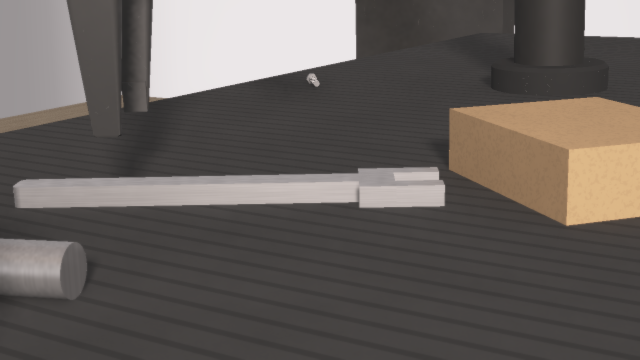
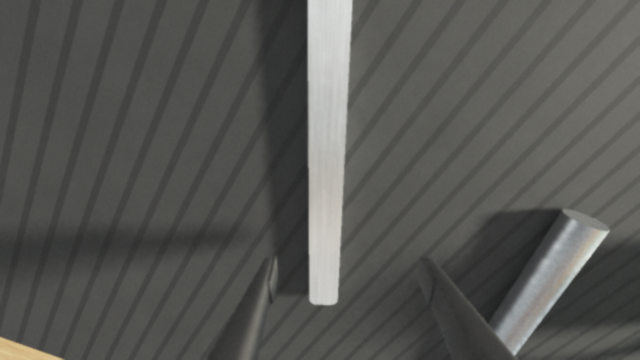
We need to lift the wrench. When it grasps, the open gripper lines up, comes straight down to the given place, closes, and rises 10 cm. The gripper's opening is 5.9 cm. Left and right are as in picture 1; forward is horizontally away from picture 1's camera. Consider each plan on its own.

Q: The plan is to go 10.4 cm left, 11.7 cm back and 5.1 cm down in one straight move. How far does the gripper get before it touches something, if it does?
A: About 8.7 cm

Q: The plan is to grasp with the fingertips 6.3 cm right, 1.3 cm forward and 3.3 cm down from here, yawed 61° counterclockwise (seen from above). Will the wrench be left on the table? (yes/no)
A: yes

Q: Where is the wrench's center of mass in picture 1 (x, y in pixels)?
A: (247, 189)

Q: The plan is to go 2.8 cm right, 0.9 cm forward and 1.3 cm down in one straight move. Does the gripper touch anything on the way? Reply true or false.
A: false

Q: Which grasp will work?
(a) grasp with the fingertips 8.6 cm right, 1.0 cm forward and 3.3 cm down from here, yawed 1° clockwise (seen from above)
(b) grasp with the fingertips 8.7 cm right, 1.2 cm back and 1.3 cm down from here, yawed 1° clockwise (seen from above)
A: (a)

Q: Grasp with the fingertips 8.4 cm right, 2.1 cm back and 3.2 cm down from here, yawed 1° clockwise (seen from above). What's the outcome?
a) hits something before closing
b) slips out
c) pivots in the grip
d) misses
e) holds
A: a

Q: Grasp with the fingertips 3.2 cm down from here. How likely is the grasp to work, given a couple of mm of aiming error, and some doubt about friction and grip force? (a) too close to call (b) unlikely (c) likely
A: c

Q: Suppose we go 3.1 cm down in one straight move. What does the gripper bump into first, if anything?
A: Nothing

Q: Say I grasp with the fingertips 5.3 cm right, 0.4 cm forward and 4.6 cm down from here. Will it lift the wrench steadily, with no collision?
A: No.
